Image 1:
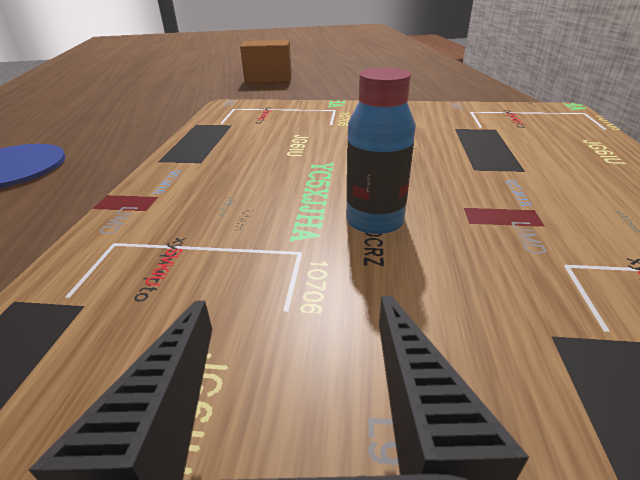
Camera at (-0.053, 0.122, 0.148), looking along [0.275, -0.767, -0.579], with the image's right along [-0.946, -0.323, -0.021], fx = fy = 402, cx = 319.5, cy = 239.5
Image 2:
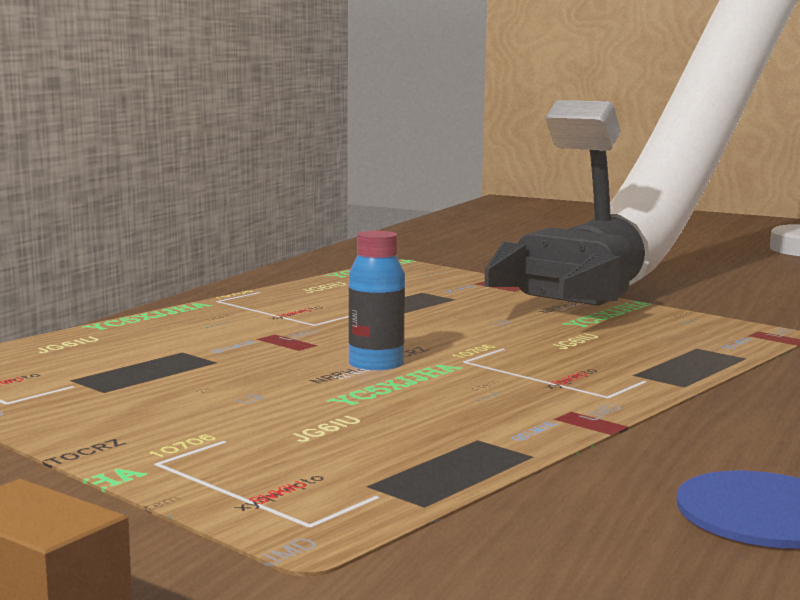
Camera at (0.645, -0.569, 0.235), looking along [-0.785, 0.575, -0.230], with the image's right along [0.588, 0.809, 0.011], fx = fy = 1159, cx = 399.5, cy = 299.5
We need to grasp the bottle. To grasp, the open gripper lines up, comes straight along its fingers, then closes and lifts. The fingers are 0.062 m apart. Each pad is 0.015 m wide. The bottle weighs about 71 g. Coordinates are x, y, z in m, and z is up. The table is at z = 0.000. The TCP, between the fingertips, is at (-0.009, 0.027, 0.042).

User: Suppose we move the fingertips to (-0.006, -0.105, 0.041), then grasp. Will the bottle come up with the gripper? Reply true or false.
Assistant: true

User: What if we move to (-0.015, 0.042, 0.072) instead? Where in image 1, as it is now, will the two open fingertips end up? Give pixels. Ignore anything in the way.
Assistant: (181, 280) and (398, 275)

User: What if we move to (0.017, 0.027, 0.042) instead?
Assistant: (150, 300) and (313, 296)

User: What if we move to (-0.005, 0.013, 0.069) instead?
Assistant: (207, 229) and (382, 225)

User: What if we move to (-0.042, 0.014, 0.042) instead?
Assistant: (309, 309) and (479, 305)

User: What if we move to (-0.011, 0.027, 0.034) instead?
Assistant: (218, 331) and (385, 326)

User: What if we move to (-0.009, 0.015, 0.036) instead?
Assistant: (228, 303) and (385, 299)

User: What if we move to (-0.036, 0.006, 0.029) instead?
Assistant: (303, 315) and (457, 311)
